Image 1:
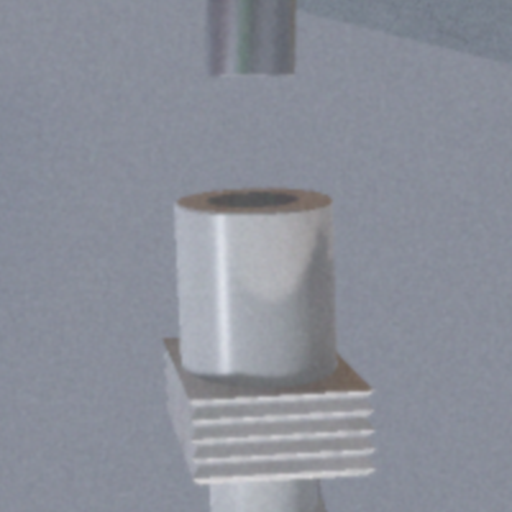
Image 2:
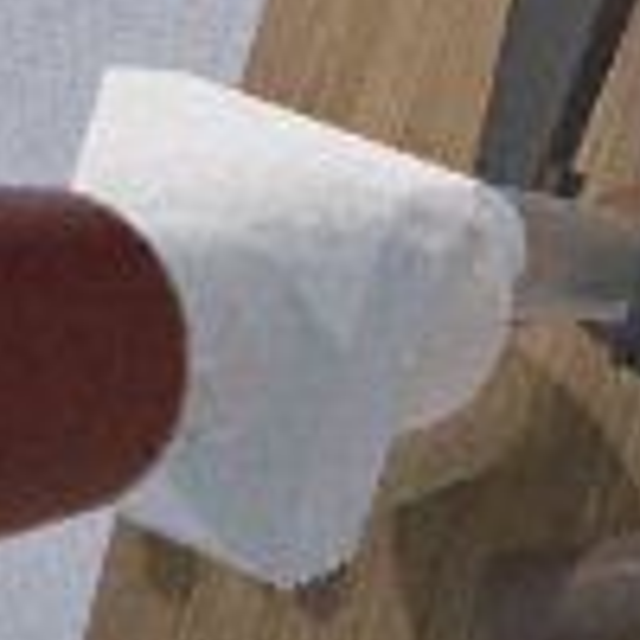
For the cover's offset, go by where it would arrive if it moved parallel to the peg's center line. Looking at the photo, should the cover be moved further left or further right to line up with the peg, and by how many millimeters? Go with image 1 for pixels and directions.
Further left, 1 mm
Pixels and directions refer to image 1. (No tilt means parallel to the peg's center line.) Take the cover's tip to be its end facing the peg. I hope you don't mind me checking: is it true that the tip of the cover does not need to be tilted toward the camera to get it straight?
Yes
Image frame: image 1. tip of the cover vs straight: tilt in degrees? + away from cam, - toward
-4°
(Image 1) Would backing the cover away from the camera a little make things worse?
Yes
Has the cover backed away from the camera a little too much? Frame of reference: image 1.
Yes
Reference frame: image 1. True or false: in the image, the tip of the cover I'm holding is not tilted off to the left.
False
